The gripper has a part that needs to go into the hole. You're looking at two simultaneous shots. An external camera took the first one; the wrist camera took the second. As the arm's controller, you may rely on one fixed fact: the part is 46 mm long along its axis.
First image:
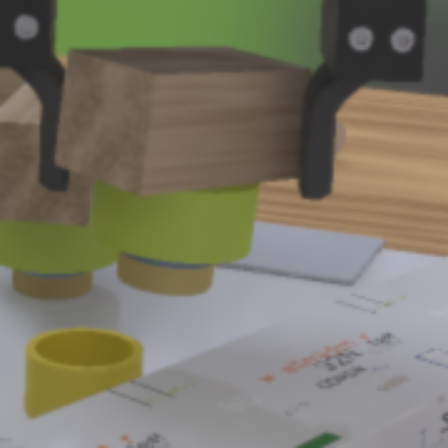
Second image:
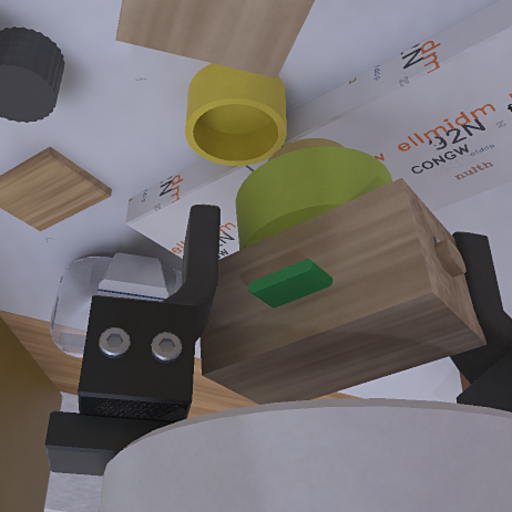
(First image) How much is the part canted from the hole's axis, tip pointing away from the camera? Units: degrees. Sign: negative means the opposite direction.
-2

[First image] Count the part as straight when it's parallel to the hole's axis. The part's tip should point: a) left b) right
b

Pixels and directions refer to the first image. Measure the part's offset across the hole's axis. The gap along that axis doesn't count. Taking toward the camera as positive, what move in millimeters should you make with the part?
5.9 mm

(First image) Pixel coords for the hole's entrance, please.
(84, 348)

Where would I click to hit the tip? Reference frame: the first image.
(163, 281)

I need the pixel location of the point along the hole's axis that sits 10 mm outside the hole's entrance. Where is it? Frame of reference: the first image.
(86, 300)

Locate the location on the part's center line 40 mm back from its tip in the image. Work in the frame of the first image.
(189, 89)

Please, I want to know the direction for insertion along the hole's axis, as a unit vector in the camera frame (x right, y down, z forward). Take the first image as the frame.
[-0.04, 0.99, 0.15]

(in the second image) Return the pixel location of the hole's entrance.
(235, 133)

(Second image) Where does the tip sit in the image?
(308, 167)

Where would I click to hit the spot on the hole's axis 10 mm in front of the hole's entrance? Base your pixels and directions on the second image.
(234, 167)

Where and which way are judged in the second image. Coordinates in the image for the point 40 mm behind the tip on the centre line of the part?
(336, 330)

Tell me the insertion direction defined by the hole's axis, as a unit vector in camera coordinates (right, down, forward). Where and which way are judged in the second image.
[0.04, -0.82, 0.57]

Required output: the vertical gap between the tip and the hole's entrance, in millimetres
12.5 mm

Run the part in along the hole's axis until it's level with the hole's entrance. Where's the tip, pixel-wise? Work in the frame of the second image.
(306, 124)

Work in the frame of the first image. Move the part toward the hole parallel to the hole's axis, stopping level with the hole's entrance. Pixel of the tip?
(161, 340)
